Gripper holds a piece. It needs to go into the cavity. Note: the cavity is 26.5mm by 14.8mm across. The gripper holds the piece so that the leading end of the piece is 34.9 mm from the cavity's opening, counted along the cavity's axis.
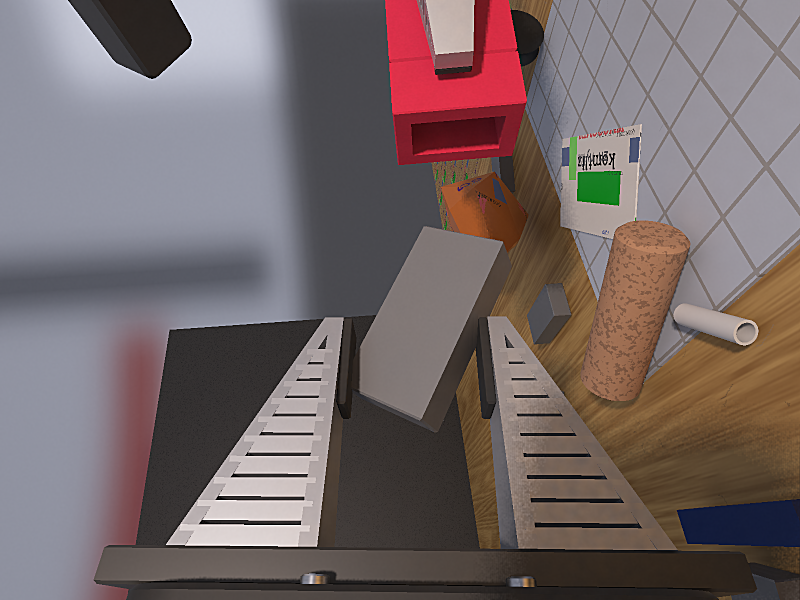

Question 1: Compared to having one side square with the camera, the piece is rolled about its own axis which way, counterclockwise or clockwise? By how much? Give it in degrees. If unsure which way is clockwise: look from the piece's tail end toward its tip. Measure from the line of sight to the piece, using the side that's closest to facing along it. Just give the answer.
28.4° counterclockwise

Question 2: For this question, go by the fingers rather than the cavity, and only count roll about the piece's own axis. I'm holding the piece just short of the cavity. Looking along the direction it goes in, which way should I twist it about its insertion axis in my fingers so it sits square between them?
Clockwise

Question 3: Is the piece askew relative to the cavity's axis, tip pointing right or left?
right

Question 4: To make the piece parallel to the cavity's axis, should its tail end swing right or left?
right

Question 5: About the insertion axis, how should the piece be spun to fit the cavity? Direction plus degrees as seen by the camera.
CW 21.2°
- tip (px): (468, 244)
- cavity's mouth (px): (457, 136)
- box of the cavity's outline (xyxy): [411, 115, 506, 155]
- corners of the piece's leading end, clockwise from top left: (426, 226), (502, 241), (510, 263), (438, 247)
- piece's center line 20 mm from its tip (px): (437, 308)
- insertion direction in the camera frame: [-0.06, -0.94, 0.34]
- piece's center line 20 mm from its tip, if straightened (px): (476, 315)
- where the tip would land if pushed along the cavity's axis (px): (455, 136)
